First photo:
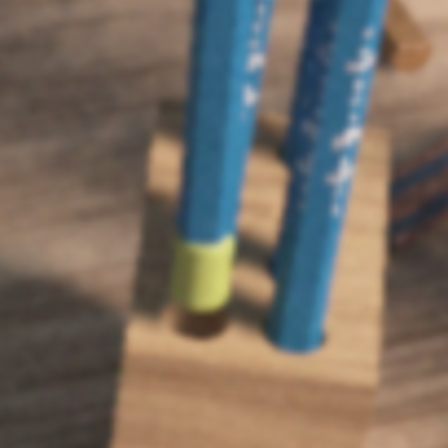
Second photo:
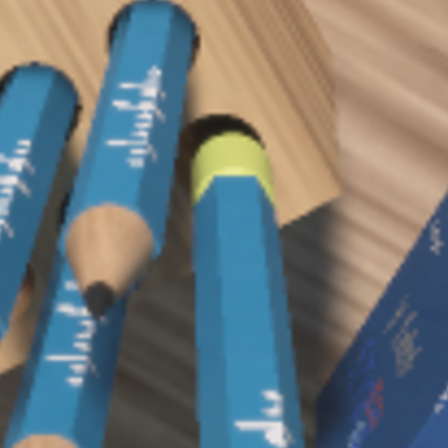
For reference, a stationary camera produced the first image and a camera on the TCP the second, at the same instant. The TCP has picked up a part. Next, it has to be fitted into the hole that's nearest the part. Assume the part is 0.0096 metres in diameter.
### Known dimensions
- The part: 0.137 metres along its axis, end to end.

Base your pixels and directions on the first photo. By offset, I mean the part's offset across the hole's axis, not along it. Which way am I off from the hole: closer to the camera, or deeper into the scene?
Closer to the camera.
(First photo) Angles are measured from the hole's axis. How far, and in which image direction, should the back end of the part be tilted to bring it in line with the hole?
3° to the right
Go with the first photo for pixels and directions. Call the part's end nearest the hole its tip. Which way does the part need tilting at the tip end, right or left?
Left
